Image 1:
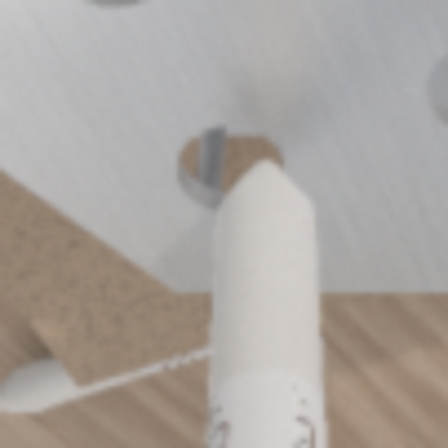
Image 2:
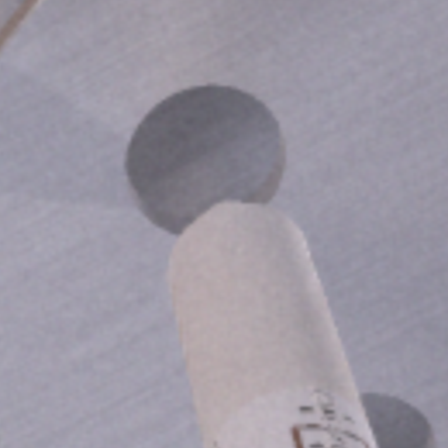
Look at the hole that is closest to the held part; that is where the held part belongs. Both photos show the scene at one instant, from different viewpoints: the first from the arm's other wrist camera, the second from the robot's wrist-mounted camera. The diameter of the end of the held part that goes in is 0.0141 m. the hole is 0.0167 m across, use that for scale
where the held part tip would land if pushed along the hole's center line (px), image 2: (222, 210)
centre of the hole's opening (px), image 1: (230, 170)
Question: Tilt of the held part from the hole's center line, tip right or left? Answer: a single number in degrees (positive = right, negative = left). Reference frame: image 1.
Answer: -1
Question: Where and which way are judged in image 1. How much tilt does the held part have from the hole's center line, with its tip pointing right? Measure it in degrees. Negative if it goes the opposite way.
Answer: -1
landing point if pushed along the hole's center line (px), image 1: (266, 162)
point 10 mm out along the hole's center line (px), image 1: (227, 209)
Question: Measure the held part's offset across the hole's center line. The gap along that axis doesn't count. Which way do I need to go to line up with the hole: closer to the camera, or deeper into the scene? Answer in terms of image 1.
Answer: Deeper into the scene.
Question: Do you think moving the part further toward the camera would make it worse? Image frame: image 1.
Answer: Yes
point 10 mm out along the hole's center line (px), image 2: (213, 199)
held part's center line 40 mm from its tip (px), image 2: (273, 394)
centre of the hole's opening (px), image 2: (204, 163)
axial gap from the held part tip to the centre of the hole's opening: 2.1 mm
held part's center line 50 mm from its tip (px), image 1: (265, 398)
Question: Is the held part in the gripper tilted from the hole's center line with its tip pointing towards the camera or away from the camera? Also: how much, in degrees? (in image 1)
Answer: away, 1°
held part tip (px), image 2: (223, 218)
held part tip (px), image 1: (265, 170)
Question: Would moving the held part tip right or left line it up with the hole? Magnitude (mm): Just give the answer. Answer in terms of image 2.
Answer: left, 0.6 mm
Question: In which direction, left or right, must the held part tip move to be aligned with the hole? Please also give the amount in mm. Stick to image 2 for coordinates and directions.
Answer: left, 0.6 mm
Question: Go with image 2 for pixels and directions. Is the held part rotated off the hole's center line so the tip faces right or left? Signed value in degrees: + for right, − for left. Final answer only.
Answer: -1
